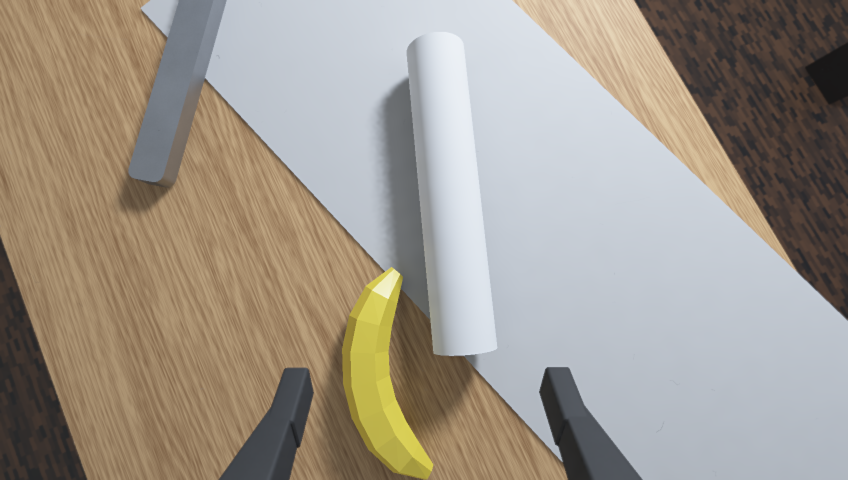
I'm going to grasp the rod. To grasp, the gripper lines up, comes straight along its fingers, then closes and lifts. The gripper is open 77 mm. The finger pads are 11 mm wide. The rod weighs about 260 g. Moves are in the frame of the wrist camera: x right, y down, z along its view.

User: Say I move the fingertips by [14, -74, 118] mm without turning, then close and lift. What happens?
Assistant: It slips out of the fingers as they lift.

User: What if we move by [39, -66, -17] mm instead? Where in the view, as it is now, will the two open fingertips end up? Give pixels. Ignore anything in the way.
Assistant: [430, 174] and [690, 177]

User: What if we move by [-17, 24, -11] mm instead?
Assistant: [244, 473] and [497, 471]

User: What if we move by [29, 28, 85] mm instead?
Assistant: [408, 376] and [548, 376]
